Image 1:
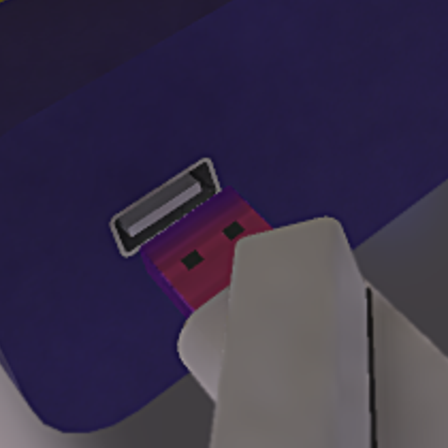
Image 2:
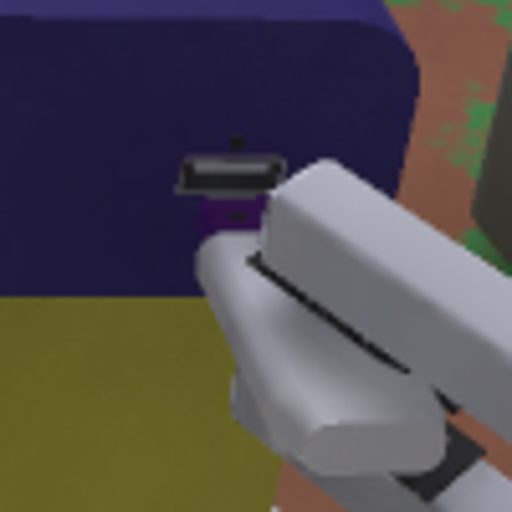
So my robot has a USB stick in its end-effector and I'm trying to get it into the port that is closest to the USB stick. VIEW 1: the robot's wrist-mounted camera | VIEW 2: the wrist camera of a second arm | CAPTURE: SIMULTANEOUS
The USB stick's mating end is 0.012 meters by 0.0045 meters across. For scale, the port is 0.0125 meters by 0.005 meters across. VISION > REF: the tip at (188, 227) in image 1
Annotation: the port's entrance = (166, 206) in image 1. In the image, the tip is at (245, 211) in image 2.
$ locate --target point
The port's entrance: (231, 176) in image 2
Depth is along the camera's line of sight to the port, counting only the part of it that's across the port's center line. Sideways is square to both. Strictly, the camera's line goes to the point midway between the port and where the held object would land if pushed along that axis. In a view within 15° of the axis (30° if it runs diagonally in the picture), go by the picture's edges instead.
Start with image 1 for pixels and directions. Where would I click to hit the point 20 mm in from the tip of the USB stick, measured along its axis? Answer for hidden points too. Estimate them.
(298, 345)
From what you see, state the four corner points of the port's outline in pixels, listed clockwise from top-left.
(112, 220), (206, 160), (217, 193), (126, 254)
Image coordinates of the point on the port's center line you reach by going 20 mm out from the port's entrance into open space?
(263, 294)
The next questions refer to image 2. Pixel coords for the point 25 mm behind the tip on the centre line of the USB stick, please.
(302, 315)
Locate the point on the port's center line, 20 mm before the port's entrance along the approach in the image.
(270, 277)
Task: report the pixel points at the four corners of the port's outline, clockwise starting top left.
(186, 160), (282, 160), (276, 192), (181, 192)
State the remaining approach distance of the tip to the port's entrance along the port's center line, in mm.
6 mm
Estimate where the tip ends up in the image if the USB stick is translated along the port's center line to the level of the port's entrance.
(233, 182)
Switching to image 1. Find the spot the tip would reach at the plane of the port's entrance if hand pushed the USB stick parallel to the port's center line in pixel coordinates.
(161, 202)
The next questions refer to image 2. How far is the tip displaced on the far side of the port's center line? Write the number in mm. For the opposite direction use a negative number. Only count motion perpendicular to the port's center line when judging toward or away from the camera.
1
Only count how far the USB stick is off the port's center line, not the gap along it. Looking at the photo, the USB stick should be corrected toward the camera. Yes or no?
Yes
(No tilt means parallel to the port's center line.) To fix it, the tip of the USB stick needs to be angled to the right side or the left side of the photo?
It needs to be angled to the right side.
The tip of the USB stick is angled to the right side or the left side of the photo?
It is angled to the left side.
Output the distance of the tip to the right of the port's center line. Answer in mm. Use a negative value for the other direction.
0
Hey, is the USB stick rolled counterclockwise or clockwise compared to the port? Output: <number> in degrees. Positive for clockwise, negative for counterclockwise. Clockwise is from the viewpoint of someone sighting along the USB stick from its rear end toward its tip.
-2
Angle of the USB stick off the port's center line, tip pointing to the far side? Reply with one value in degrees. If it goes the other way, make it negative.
9
